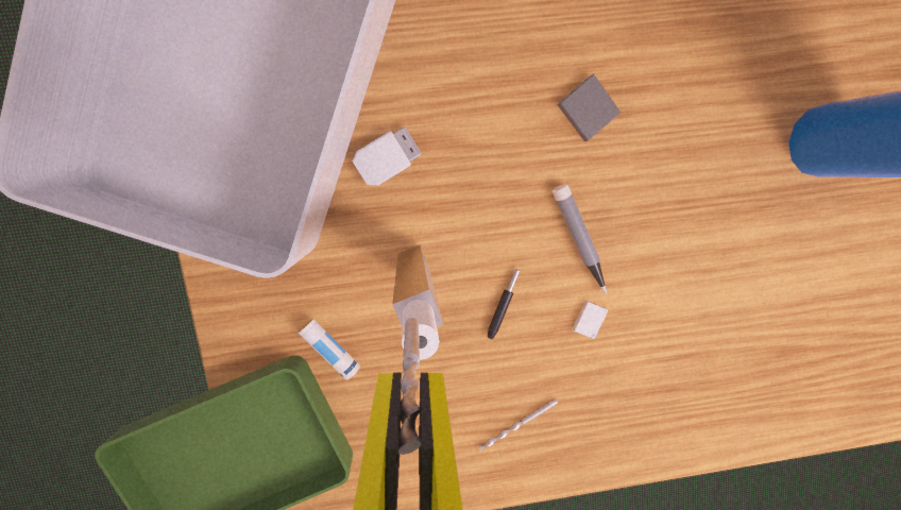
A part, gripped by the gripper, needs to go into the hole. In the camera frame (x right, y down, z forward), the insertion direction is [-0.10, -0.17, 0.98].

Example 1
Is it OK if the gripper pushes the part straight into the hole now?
Not yet. Shift the part 3 mm right and 8 mm farther from the camera. Then guide it straight in.

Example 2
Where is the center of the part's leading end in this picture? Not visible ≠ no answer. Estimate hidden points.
(411, 323)

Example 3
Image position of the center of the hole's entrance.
(420, 342)

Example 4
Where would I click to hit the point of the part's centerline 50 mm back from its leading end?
(410, 390)

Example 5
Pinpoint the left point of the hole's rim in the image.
(413, 342)

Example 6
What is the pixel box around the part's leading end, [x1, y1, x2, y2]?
[406, 318, 417, 328]

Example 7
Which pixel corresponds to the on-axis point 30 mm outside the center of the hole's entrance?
(423, 379)

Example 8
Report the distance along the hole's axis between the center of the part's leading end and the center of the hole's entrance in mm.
1 mm

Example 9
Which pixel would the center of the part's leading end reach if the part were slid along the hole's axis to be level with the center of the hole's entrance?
(411, 322)
